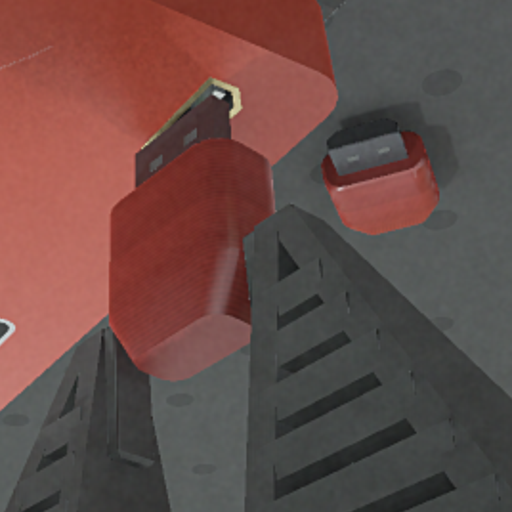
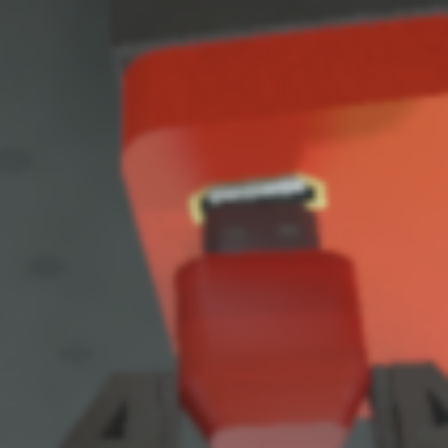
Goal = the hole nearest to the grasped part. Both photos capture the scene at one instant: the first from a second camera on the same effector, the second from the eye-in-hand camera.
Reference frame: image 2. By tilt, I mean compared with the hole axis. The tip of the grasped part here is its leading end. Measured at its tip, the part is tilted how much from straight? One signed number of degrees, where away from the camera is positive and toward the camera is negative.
-3°

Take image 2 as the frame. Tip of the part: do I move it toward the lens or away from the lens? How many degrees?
Away from the lens, 3°

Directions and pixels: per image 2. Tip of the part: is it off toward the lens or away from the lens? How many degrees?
Toward the lens, 3°

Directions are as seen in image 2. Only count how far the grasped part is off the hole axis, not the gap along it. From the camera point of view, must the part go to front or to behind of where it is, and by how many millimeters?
To front, 1 mm

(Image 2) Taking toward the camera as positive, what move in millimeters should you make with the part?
1 mm

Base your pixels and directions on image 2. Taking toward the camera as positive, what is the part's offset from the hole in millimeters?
-1 mm

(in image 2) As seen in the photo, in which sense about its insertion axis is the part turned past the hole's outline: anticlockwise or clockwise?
clockwise

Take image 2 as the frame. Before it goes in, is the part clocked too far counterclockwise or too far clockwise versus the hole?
clockwise

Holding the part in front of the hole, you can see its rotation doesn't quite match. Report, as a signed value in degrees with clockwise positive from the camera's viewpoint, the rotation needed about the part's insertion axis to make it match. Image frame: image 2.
-8 degrees
